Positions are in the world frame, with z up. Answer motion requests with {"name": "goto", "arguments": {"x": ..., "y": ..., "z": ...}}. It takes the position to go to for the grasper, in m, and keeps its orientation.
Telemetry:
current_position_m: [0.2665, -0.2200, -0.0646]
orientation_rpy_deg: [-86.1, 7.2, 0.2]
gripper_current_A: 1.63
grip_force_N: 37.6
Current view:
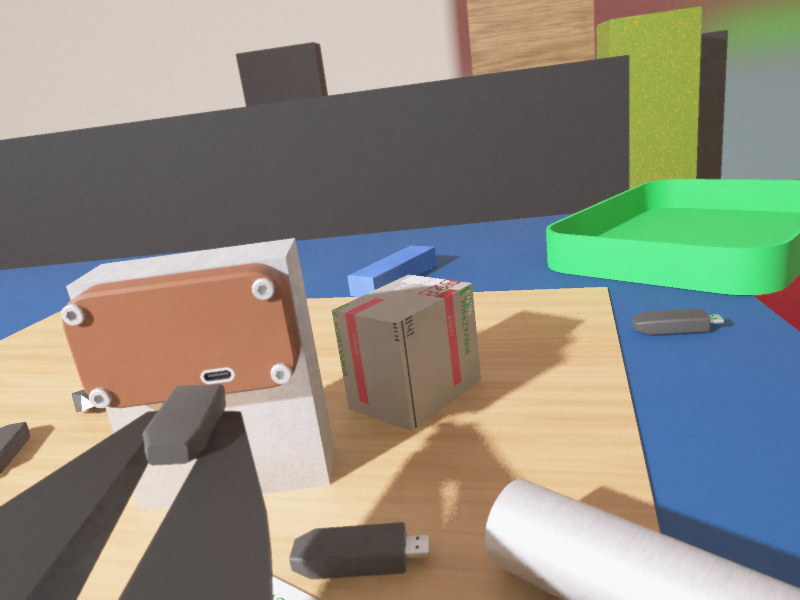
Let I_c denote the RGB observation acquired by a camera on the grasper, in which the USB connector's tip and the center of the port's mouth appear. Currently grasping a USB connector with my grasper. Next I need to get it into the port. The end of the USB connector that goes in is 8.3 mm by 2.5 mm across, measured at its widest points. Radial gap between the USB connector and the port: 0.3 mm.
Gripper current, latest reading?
1.63 A
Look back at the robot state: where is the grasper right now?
[0.2665, -0.2200, -0.0646]
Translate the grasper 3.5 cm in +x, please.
{"name": "goto", "arguments": {"x": 0.3015, "y": -0.2200, "z": -0.0646}}
